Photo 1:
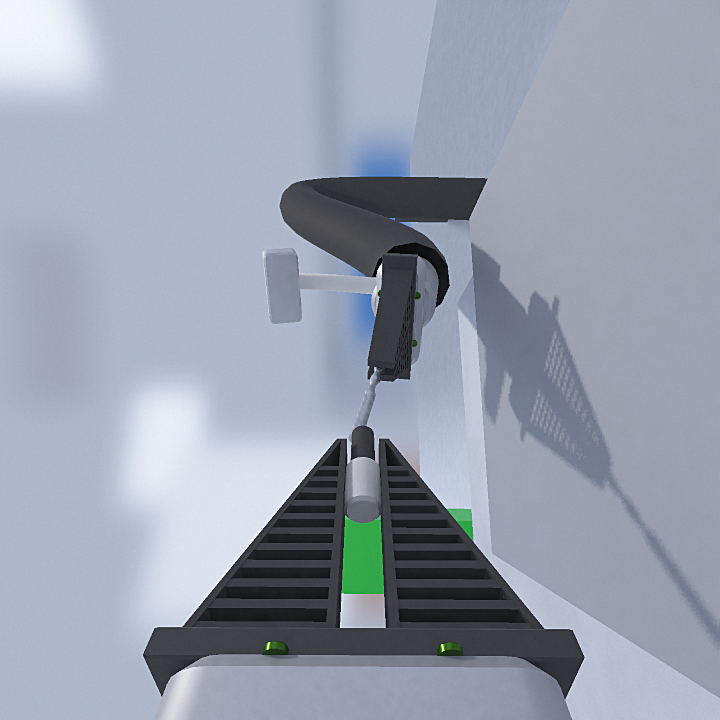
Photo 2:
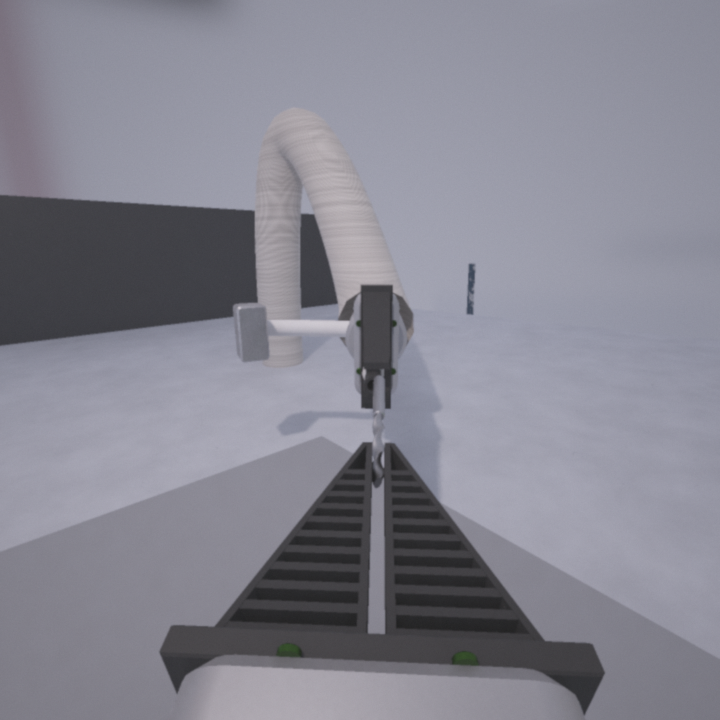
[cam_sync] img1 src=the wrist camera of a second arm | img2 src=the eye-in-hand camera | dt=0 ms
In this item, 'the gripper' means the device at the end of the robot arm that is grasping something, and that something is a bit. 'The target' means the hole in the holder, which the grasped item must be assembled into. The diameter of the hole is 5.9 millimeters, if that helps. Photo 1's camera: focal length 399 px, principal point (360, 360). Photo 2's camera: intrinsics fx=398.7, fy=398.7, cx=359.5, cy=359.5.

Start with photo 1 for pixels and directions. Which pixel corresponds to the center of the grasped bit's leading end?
(354, 440)
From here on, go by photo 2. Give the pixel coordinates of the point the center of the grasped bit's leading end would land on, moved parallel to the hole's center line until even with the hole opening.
(379, 379)
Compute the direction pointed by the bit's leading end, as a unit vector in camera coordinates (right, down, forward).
[0.05, -0.45, 0.89]
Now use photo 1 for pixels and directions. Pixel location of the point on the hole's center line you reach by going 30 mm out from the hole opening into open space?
(362, 393)
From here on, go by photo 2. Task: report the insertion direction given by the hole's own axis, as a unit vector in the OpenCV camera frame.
[0.04, -0.26, 0.96]
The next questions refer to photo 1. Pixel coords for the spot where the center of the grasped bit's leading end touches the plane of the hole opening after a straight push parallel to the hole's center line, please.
(354, 440)
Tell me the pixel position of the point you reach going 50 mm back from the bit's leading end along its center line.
(376, 376)
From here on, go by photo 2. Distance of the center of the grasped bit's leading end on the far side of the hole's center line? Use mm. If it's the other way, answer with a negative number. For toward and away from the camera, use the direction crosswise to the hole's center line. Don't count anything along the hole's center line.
-3
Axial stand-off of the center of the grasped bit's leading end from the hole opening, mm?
1 mm
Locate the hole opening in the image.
(373, 385)
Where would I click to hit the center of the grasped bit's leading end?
(379, 379)
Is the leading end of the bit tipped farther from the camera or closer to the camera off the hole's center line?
Closer
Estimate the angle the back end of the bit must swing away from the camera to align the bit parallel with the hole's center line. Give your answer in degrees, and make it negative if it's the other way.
-12
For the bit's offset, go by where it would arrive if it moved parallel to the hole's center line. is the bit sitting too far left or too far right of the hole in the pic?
too far right
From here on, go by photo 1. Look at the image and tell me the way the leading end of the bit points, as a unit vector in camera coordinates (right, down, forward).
[-0.21, 0.46, -0.86]
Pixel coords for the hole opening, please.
(362, 434)
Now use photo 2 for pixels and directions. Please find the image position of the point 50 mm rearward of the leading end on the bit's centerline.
(378, 444)
